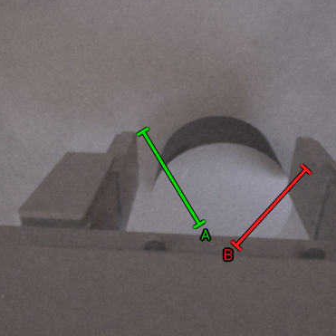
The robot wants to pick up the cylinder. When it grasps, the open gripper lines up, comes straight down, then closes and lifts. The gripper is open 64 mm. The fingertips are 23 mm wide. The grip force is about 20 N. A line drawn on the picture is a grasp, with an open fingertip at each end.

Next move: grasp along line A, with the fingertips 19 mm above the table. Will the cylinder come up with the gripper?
No.
